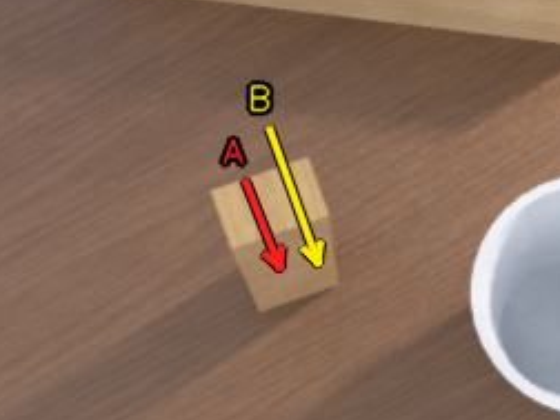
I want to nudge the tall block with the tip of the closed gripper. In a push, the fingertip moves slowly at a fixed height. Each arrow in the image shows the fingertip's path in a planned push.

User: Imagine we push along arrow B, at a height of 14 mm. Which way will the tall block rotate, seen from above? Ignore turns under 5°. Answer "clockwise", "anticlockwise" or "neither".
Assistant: clockwise

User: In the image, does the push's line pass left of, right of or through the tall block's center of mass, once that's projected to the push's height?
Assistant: Right of it

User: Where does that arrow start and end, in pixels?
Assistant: From [269, 128] to [317, 262]
